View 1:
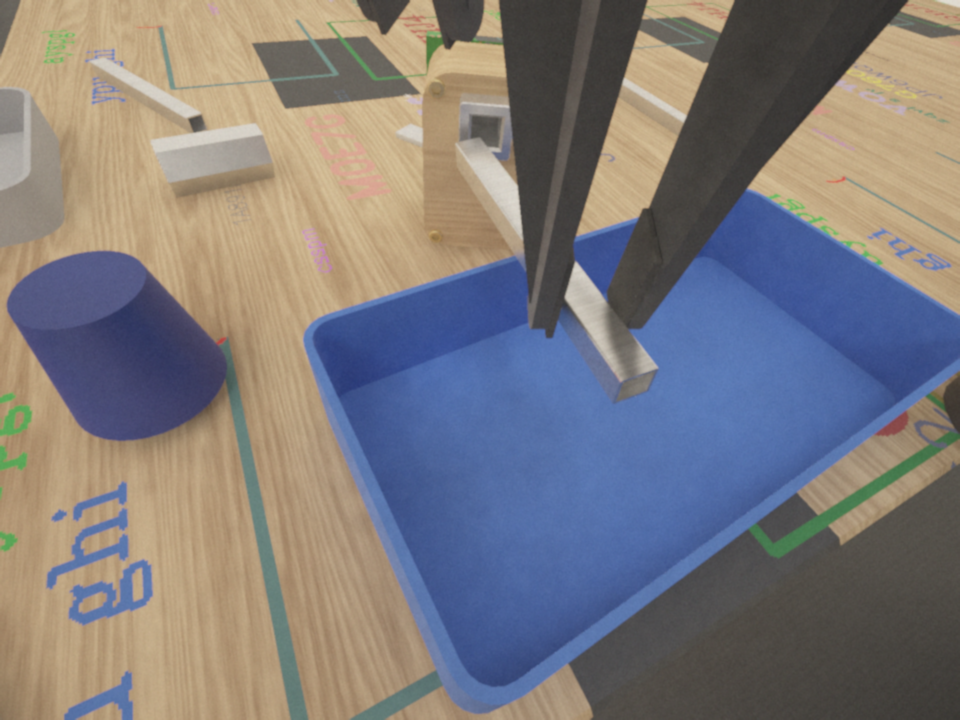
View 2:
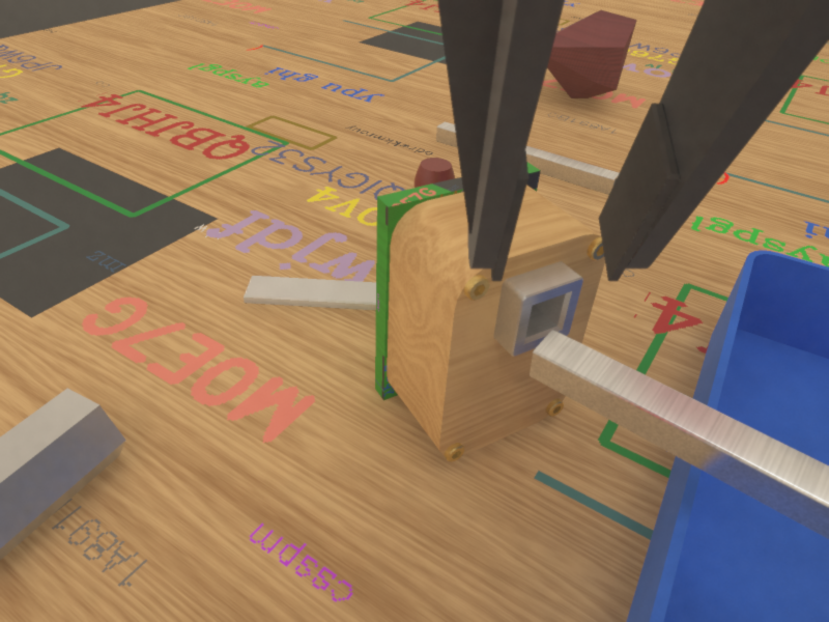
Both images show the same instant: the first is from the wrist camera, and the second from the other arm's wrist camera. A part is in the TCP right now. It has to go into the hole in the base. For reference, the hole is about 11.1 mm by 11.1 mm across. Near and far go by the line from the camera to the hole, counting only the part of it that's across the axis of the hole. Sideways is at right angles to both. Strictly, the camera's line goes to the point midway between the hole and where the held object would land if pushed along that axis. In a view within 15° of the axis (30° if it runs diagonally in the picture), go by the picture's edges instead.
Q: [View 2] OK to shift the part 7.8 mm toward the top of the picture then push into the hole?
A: Not yet. Swing the part's rear end 15° toward the bottom of the picture and 15° to the near side, pivoting on its tip. Roll it 7° clockwise, as seen from its rear end. Then make that move, and slide it straight in.
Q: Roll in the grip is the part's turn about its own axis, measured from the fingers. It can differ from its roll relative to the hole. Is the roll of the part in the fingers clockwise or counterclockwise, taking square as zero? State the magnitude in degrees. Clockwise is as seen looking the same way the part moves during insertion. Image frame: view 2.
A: 2° counterclockwise
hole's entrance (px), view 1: (485, 133)
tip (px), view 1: (468, 153)
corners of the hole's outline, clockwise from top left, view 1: (471, 116), (502, 119), (498, 149), (470, 147)
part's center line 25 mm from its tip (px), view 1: (493, 187)
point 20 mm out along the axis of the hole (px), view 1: (485, 159)
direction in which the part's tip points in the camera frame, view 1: [-0.36, -0.74, 0.57]
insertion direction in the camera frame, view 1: [0.00, -0.77, 0.64]
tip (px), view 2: (541, 352)
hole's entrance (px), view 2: (547, 318)
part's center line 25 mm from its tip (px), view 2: (632, 400)
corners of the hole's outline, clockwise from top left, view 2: (534, 307), (568, 295), (560, 328), (527, 340)
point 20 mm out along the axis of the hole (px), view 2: (600, 365)
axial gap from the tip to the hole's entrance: 6.0 mm
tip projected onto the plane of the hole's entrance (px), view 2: (526, 339)
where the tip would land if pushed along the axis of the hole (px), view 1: (469, 145)
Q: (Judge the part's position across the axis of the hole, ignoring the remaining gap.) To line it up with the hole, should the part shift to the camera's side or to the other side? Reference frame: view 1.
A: the camera's side
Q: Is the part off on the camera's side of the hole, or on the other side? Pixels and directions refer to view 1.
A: the other side
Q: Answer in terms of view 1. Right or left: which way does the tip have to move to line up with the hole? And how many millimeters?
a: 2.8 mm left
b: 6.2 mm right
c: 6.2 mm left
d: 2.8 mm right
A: b
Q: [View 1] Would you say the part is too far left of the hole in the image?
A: Yes
